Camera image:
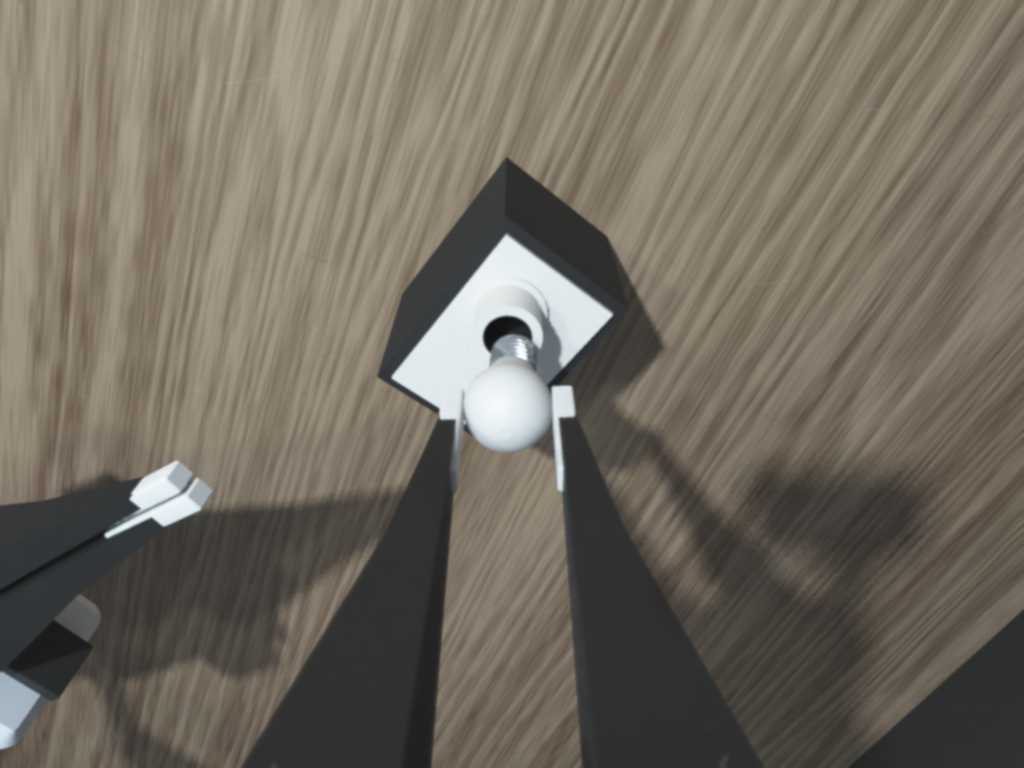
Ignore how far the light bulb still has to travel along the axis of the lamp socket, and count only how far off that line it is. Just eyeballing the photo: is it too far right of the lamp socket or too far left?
It's too far right.
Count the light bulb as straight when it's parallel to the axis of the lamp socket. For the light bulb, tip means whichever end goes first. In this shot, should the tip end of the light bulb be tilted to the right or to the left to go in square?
It should be tilted to the left.
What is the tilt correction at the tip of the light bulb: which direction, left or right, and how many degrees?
Left, 3.3°
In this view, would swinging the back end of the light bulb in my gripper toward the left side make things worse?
Yes
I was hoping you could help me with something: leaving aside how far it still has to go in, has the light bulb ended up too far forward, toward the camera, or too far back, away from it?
back
